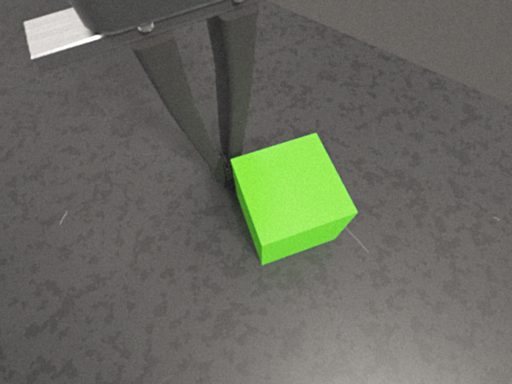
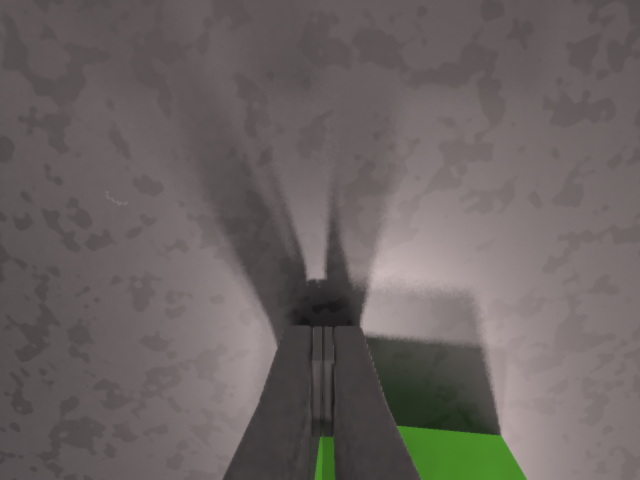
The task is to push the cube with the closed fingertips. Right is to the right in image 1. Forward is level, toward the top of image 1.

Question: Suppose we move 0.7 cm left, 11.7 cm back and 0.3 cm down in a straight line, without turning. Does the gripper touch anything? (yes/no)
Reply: yes
